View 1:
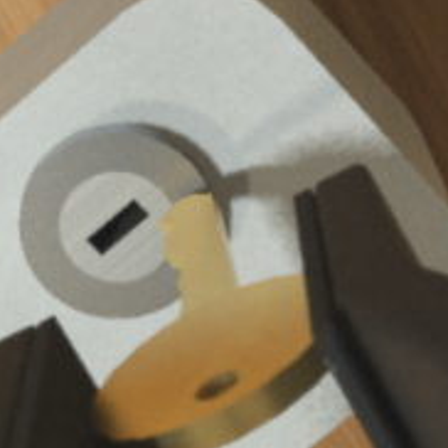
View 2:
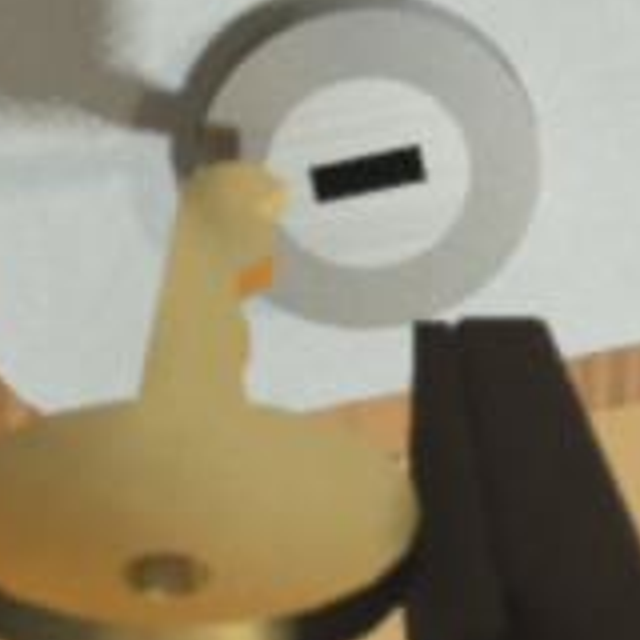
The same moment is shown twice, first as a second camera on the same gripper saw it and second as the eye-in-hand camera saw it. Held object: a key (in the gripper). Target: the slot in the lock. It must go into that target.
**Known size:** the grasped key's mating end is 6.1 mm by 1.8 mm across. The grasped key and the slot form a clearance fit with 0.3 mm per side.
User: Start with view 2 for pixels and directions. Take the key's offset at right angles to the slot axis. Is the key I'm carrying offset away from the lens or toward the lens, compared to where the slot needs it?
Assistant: It's offset toward the lens.

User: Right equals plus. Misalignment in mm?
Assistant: -7.6 mm

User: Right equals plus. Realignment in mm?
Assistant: 7.6 mm

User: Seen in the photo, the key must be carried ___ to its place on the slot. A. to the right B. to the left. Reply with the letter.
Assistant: A

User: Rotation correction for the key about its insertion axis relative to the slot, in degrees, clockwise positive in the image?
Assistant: -13

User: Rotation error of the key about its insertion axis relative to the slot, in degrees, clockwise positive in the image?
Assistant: +13

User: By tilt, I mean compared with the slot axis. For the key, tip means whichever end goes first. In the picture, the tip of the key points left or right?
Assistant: right

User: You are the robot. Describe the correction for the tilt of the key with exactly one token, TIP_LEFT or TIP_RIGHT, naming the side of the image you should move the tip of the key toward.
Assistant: TIP_LEFT

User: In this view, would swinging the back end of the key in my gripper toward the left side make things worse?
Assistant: Yes
